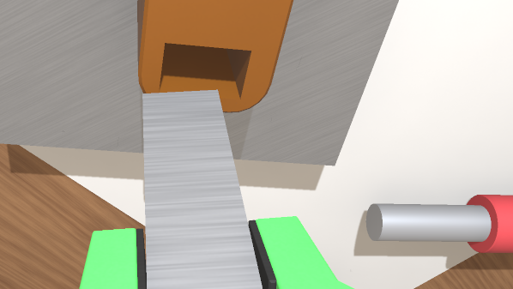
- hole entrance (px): (204, 72)
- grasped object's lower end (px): (180, 110)
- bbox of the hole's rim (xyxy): [158, 42, 251, 99]
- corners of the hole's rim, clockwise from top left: (164, 42), (251, 50), (240, 99), (158, 93)
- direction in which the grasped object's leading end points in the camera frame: [-0.05, -0.63, 0.77]
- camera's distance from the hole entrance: 17.2 cm
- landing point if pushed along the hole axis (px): (180, 107)
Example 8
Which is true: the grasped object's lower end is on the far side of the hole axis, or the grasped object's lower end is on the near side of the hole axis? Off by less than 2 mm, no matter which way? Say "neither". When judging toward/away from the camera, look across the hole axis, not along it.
far side
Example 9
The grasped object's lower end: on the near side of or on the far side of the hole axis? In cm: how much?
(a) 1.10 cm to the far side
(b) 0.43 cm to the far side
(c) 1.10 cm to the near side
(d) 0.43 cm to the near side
a
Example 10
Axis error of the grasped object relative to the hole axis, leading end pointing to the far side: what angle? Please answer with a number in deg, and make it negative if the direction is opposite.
0
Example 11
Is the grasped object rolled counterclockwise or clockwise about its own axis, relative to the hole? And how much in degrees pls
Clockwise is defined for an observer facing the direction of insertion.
9 degrees counterclockwise
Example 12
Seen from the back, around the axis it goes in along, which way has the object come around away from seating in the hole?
Counterclockwise
